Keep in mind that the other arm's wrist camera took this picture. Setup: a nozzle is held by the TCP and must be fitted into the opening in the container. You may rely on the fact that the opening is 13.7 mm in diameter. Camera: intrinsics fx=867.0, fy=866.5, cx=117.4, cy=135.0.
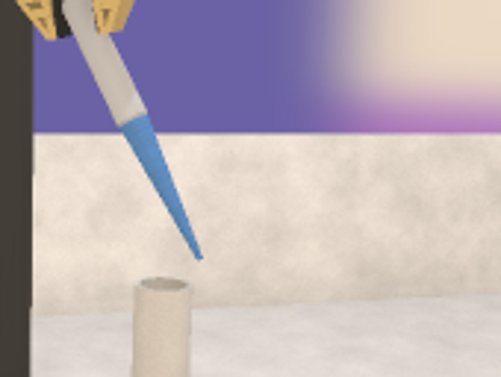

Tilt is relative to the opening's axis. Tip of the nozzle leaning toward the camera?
Yes
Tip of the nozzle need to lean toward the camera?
No
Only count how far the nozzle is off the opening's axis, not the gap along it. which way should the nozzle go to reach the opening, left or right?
left
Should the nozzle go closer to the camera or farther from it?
Closer
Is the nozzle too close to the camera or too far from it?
Too far
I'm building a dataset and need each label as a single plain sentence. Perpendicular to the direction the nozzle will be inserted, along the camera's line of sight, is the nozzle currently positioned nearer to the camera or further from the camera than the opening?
It is positioned further from the camera.
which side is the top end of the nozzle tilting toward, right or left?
left
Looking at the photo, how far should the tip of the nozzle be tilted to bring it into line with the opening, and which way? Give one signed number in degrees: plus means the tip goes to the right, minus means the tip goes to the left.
-28°
